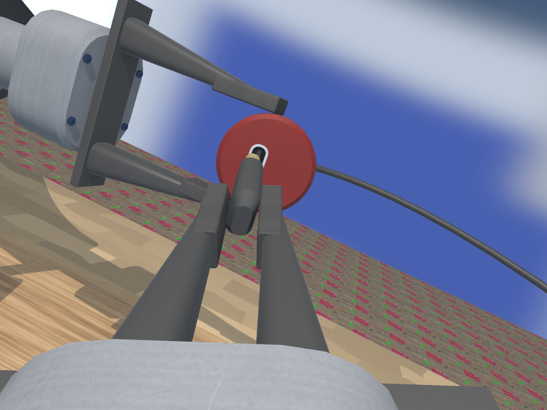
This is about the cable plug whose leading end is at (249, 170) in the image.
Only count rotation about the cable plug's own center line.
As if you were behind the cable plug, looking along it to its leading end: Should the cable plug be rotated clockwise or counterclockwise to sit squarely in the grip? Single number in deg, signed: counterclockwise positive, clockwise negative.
15.1
